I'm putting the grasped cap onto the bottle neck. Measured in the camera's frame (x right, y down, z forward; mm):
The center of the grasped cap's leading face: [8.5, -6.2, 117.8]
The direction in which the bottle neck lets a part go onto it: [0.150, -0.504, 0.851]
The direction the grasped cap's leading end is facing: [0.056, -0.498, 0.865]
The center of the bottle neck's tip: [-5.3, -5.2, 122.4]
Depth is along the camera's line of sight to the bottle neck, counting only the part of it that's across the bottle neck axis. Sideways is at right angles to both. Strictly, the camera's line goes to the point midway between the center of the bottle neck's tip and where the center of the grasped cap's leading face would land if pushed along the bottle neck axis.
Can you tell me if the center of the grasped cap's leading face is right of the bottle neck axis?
yes
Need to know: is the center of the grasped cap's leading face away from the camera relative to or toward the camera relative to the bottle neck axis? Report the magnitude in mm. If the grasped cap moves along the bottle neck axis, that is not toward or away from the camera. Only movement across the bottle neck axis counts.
toward, 6.6 mm
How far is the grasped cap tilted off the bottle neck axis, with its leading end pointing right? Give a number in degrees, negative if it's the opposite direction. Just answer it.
-5
